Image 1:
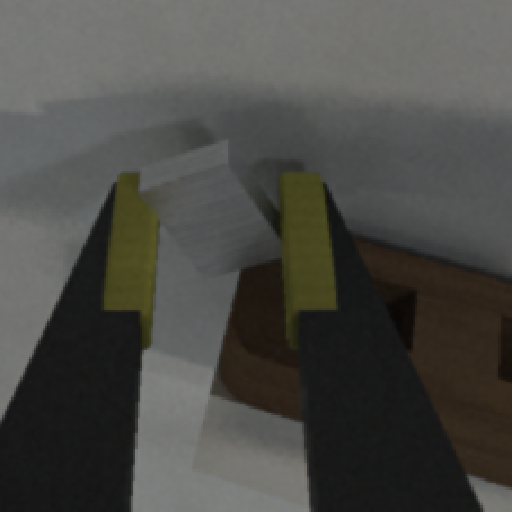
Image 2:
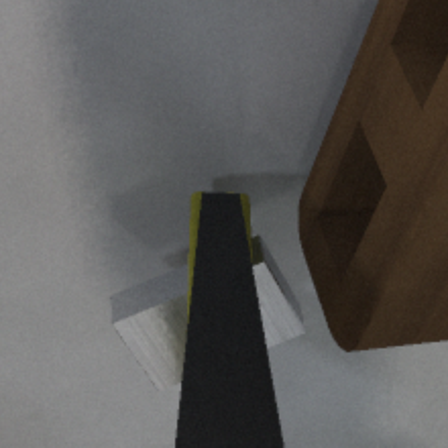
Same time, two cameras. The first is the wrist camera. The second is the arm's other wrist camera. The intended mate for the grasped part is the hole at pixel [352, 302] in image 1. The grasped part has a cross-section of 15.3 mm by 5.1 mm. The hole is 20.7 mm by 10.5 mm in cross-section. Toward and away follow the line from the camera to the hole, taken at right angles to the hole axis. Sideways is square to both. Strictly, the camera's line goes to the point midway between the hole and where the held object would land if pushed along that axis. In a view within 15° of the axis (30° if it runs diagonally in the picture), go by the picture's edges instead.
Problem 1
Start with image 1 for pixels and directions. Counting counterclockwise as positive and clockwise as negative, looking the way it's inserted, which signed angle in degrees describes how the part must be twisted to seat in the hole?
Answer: -14°

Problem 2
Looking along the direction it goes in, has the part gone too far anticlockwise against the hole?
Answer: Yes
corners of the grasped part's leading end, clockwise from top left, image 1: [206, 253], [290, 229], [291, 255], [205, 280]
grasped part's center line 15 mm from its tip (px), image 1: [206, 198]
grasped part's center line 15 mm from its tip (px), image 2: [186, 323]

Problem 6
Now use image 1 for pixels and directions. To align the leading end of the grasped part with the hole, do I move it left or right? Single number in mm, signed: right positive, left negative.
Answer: 18.1
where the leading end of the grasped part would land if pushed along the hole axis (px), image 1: [244, 268]
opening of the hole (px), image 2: [349, 202]
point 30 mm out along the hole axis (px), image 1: [391, 206]
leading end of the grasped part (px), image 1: [248, 254]

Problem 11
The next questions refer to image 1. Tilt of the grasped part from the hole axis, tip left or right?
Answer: right

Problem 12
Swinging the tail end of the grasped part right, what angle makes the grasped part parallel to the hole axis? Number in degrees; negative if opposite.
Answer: 34
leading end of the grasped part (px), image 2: [283, 283]
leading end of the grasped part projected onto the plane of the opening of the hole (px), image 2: [313, 280]
